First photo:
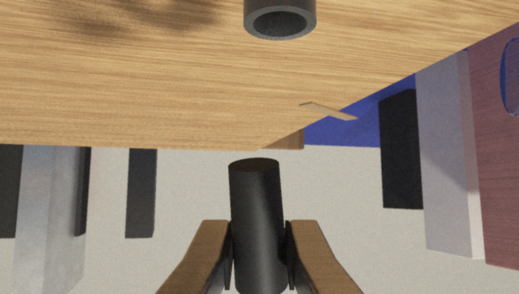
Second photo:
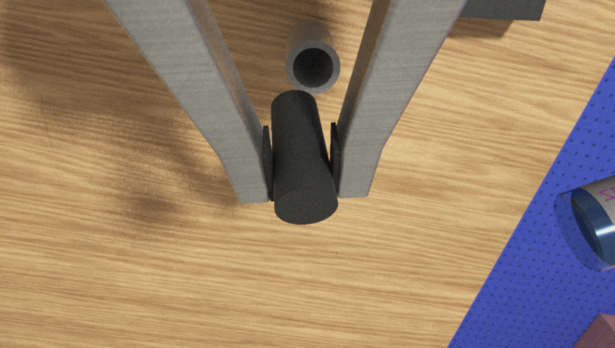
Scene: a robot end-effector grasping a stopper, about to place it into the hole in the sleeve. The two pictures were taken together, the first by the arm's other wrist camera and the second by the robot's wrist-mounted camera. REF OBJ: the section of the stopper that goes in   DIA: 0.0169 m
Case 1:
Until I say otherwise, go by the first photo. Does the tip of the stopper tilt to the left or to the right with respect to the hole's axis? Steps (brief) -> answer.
Tip at [253, 164]
30 mm back along its center line: [259, 252]
If it were straight, that would be at [253, 265]
The difference has a component of 5.3 px to the right
At about 3.22 px/mm, that's 5.3 / 3.22 = 1.6 mm
Its tail end leans asin(1.6 / 30) = 3° that way, so its tip points to the left
So: left
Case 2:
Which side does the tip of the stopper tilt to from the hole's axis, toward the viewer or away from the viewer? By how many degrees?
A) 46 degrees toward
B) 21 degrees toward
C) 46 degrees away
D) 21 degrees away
B
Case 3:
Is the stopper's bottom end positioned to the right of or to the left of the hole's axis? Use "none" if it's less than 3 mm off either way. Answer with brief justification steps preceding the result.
Tip at [253, 164], hole at [279, 24]
Gap along the axis ≈ 45.1 mm
Pushed straight in, it lands at [253, 25]
Its miss has a component of 25.9 px to the left
Scale that way ≈ 3.09 px/mm
Offset = 25.9 / 3.09 = 8.4 mm
So: left
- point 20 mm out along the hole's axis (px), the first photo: [280, 84]
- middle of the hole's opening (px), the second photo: [313, 68]
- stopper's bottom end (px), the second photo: [293, 107]
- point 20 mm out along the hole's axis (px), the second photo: [315, 82]
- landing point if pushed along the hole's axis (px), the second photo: [293, 69]
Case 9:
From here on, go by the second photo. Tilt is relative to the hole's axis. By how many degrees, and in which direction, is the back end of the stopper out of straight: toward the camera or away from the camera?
21°, away from the camera
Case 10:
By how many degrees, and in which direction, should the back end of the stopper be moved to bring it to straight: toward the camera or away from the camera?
21°, toward the camera
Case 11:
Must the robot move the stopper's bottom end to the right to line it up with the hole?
yes
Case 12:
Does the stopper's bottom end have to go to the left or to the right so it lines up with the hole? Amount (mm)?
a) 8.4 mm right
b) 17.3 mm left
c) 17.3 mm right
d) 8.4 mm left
a
